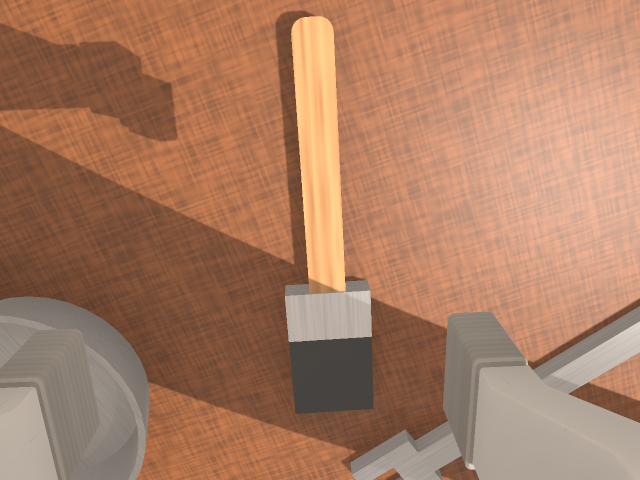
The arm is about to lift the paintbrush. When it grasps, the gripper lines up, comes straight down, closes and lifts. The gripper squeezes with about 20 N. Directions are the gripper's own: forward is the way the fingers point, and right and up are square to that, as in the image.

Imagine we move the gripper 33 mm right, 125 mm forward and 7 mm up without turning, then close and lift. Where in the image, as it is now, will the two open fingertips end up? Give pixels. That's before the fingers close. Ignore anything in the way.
(277, 191) and (450, 185)

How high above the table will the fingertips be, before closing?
32 mm

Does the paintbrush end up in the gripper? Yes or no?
No

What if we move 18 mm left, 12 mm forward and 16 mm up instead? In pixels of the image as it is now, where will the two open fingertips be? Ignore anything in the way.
(16, 286) and (352, 273)
